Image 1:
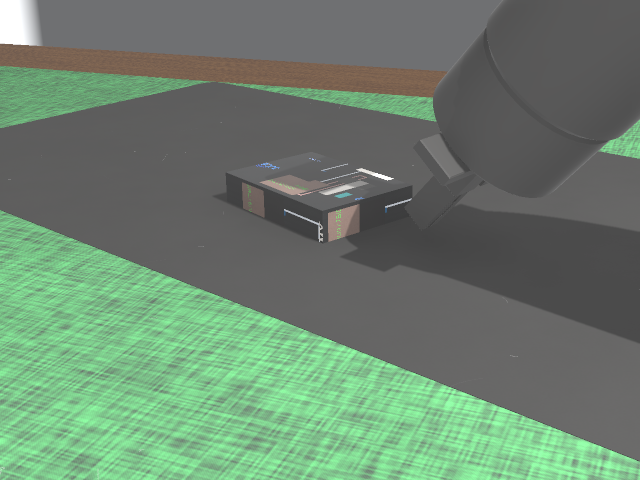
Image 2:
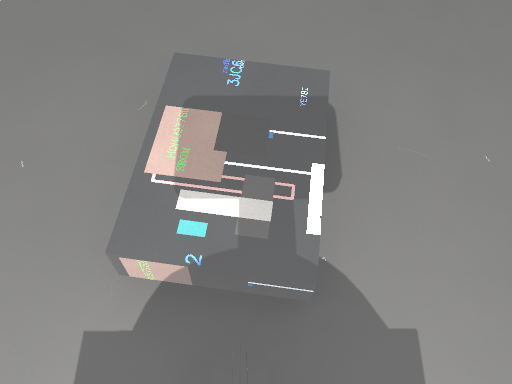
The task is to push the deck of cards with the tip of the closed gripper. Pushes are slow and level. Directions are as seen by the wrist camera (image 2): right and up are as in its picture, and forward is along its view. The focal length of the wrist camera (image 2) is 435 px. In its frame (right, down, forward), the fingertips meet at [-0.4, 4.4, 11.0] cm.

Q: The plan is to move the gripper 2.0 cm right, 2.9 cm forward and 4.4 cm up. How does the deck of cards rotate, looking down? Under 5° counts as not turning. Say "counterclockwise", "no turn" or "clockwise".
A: counterclockwise

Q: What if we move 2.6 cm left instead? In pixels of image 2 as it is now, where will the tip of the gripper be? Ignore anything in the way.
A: [136, 366]

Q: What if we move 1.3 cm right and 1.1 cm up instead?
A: [290, 324]
